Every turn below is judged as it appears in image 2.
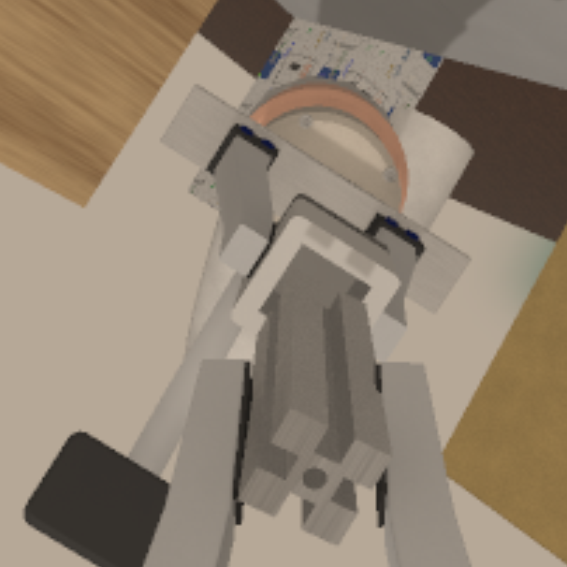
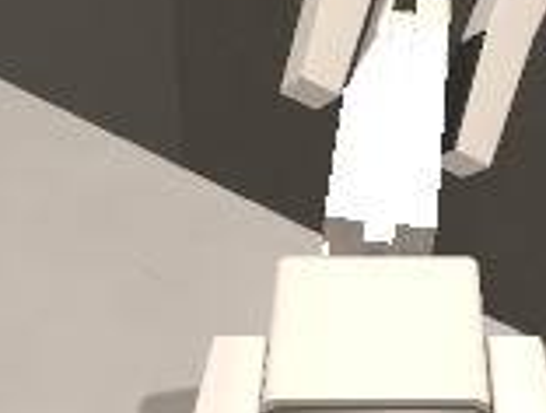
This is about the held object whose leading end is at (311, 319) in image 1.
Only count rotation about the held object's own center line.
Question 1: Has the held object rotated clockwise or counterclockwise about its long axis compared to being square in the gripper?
counterclockwise
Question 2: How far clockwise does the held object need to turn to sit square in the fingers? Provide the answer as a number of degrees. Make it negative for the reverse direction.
27
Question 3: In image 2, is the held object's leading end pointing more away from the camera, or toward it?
toward
